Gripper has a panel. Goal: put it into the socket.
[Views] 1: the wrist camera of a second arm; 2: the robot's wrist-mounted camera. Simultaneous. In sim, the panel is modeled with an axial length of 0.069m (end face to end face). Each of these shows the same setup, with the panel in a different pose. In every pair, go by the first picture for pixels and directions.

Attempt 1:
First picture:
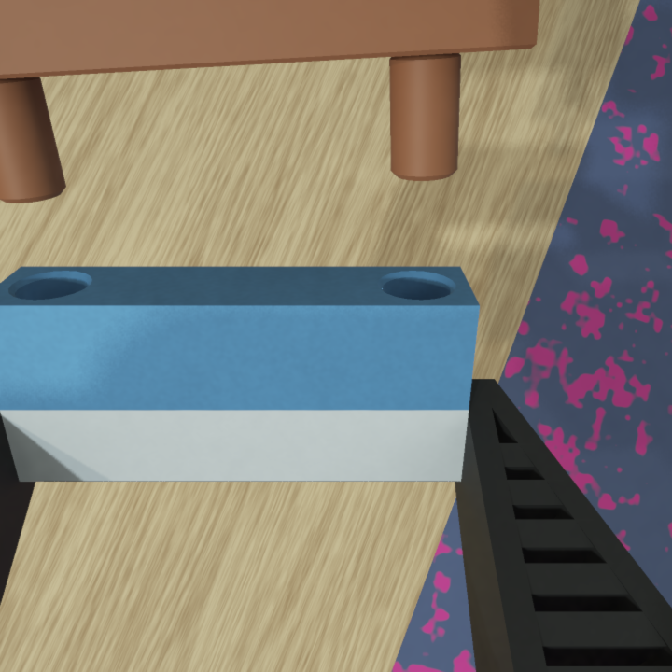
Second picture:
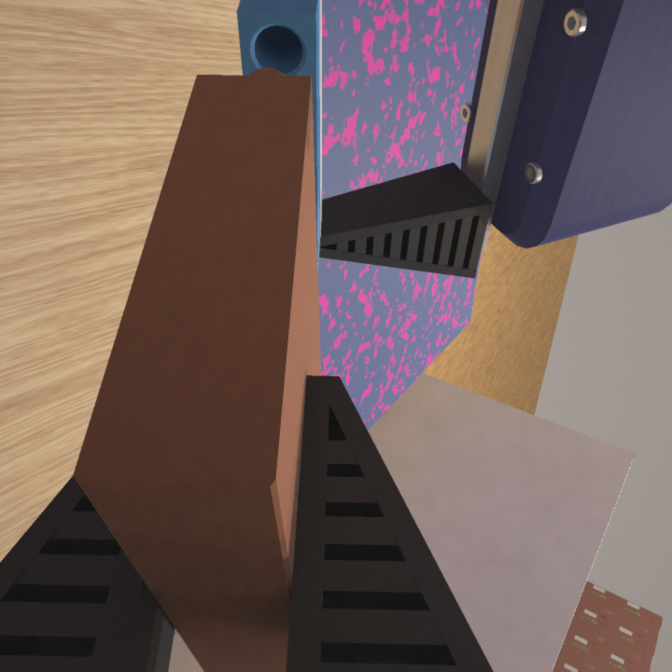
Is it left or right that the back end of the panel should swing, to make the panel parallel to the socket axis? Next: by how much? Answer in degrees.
right, 2.9°

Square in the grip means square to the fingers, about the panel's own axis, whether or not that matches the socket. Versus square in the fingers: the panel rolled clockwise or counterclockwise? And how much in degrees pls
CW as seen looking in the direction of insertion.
0.0°

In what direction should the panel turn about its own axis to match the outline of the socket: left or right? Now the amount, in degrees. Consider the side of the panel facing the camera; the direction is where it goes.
left, 0.9°

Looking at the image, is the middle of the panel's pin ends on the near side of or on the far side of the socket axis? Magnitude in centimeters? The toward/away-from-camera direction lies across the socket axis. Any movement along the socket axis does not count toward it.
0.00 cm

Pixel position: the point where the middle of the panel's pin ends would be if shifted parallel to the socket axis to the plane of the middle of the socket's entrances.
[235, 284]

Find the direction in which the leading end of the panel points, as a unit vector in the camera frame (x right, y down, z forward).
[0.05, 0.89, 0.44]

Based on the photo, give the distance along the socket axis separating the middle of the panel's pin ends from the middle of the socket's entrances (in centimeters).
1.16 cm

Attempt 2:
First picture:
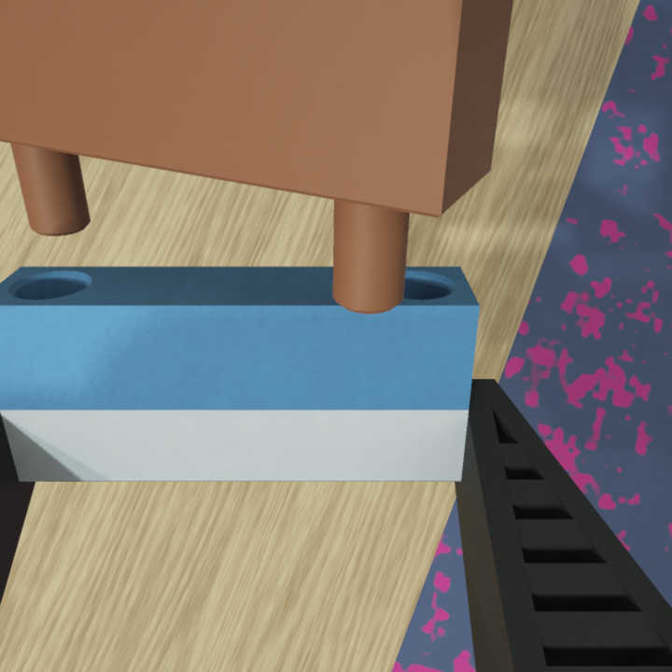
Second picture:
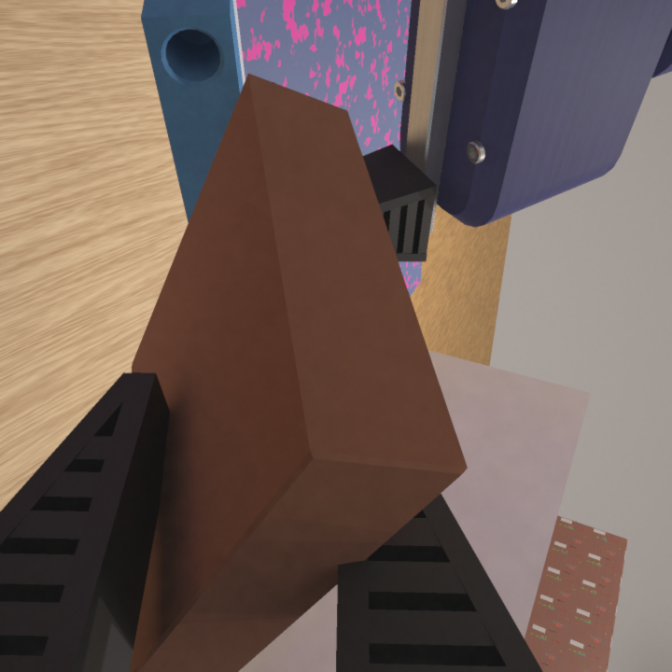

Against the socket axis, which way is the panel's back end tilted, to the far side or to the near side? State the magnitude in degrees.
near side, 3.8°

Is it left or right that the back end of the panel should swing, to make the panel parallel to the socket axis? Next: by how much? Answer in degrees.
left, 0.1°

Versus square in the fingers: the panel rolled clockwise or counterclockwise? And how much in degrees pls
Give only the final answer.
clockwise, 26.8°

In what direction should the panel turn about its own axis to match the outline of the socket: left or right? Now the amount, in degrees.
right, 26.9°

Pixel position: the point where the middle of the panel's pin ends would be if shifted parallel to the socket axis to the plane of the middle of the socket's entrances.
[200, 285]

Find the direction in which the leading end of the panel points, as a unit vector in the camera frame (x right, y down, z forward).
[-0.01, 0.87, 0.50]

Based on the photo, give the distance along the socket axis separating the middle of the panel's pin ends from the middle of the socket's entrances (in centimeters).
0.31 cm

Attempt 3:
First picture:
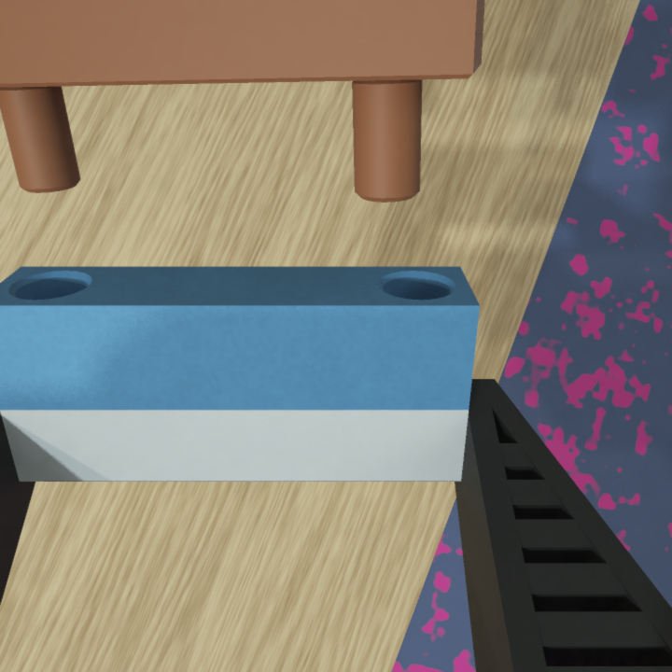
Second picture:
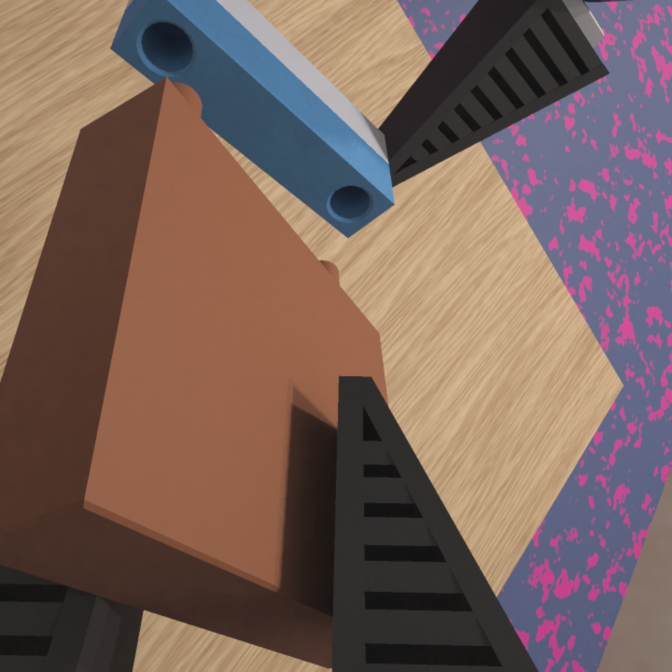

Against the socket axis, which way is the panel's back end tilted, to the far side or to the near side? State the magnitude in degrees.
far side, 0.8°

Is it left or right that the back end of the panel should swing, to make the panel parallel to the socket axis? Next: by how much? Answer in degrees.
right, 2.0°

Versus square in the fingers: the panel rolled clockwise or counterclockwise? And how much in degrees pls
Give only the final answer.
counterclockwise, 28.6°

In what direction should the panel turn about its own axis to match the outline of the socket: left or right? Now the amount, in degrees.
right, 14.3°

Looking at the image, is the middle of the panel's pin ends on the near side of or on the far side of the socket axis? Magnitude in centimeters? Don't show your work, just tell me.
far side, 0.59 cm

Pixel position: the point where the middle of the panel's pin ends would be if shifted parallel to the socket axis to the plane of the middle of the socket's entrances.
[215, 268]

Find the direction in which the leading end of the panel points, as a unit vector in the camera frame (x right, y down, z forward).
[0.04, 0.90, 0.44]

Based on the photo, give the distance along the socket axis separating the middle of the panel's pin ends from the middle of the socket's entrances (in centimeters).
0.97 cm
